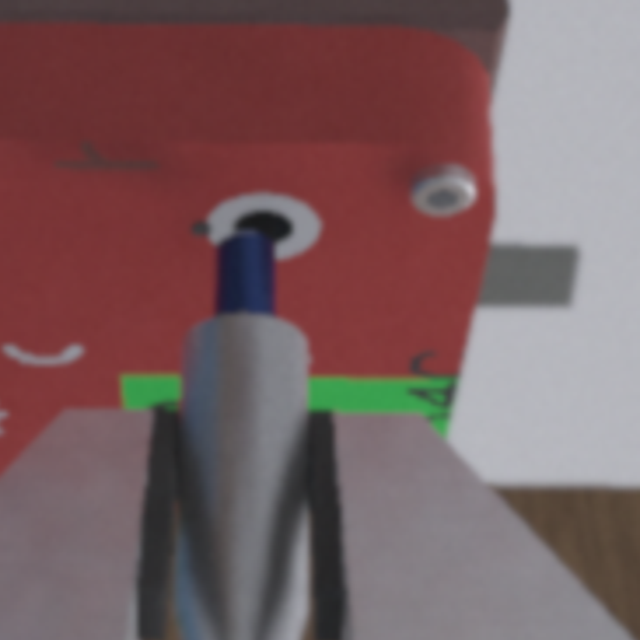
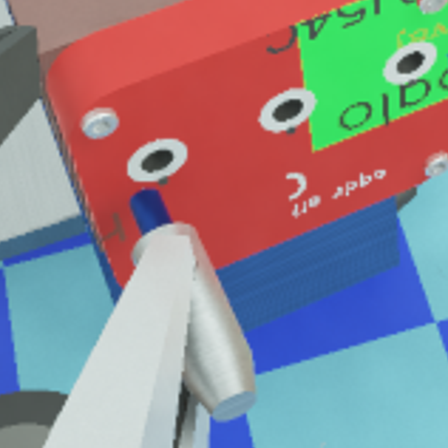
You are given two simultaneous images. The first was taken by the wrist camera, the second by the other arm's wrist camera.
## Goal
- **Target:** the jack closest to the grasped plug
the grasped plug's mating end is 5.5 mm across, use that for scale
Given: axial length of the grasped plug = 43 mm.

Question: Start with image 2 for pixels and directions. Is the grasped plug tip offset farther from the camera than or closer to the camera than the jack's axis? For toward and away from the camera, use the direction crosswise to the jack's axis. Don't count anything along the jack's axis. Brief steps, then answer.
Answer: Image 2: leading end at [143, 195], jack at [157, 160]
Image 1: leading end at [245, 242], jack at [263, 227]
Let g be the gap along the axis, d the offset away from image 2's camera, and s the offset to the right in image 2
s ≈ -4.5 mm
In image 2 it looks 4.4 mm out along the axis: 0.8 g + 0.6 d + 0.01 s = 4.4
In image 1 it looks -1.5 mm across the axis (right is positive): -1.0 d + 0.07 s = -1.5
Solving: g = 4.7 mm, d = 1.2 mm
=> Farther
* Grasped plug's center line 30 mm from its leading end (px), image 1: [241, 545]
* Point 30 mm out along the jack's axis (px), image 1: [260, 518]
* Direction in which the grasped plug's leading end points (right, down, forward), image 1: [0.03, -0.89, 0.45]
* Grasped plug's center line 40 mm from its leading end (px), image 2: [228, 390]
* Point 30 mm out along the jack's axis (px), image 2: [219, 298]
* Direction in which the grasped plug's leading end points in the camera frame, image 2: [-0.48, -0.67, 0.57]
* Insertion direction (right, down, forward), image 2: [-0.48, -0.67, 0.57]
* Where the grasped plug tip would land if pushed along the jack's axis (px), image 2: [134, 175]
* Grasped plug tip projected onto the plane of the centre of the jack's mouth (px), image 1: [246, 199]
